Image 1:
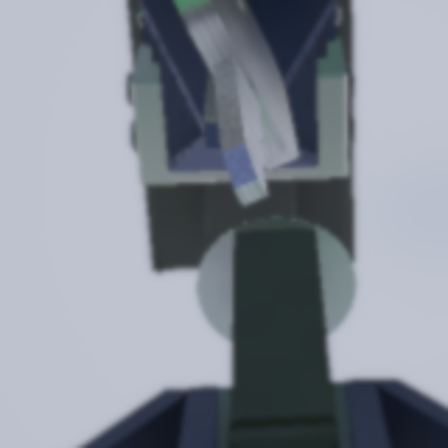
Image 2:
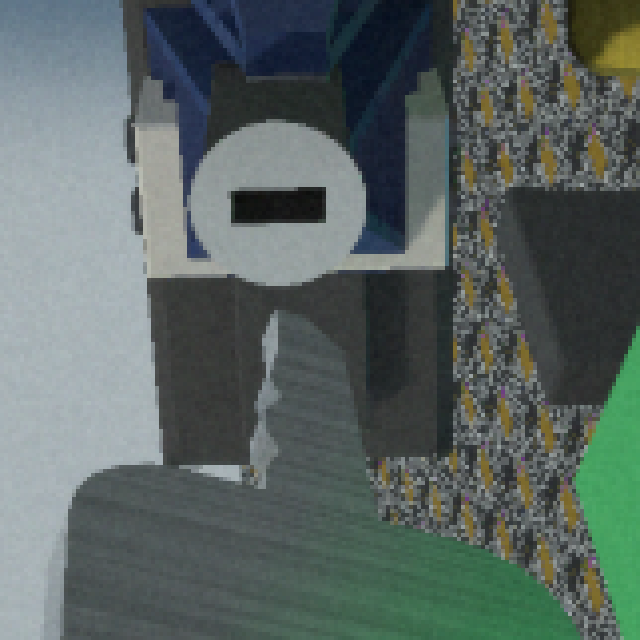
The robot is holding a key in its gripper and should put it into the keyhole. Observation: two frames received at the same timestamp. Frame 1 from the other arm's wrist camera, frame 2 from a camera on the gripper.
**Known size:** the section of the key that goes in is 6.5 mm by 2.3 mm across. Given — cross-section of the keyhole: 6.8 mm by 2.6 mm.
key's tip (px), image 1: (250, 192)
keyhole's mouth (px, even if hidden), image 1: (277, 287)
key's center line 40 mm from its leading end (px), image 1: (227, 16)
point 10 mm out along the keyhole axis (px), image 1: (274, 225)
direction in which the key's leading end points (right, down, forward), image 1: [0.15, 0.51, -0.84]
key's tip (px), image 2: (283, 328)
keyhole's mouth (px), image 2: (278, 205)
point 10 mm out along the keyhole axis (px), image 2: (278, 262)
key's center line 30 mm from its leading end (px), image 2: (329, 633)
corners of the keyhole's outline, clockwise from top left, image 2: (228, 189), (325, 186), (326, 221), (231, 224)
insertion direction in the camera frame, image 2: [-0.08, -0.46, 0.88]
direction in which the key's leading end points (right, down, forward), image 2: [-0.14, -0.51, 0.85]
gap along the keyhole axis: 16 mm
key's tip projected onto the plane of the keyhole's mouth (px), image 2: (282, 231)
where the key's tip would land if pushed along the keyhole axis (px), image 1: (251, 286)
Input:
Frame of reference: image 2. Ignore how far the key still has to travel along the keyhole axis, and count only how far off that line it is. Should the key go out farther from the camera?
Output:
No
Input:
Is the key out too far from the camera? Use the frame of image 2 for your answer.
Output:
Yes
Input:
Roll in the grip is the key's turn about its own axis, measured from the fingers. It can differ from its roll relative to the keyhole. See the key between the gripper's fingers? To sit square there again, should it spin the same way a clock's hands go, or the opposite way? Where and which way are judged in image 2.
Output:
It should spin the opposite way to a clock's hands, by 23°.
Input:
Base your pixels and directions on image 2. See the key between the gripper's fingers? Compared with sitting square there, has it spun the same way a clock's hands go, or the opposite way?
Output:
It has spun the same way as a clock's hands, by 23°.
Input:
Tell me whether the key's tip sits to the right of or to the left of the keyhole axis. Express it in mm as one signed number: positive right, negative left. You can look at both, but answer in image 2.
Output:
0
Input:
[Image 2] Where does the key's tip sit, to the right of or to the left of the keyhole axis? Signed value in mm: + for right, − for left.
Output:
0
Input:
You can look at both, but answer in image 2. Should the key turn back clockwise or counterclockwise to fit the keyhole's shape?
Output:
counterclockwise
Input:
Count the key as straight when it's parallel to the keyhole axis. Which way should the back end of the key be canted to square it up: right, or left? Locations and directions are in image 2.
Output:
It should be canted left.
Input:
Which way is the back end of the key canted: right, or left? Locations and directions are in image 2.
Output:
It's canted right.
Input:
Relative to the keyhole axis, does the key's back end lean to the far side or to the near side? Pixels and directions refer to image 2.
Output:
far side
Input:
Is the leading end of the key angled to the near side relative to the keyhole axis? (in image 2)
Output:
yes
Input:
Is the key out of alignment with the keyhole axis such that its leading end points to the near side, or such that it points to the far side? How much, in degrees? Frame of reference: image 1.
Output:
far side, 4 degrees
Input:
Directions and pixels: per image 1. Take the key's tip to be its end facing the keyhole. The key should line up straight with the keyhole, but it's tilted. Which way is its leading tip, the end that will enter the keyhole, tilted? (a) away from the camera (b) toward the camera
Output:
a
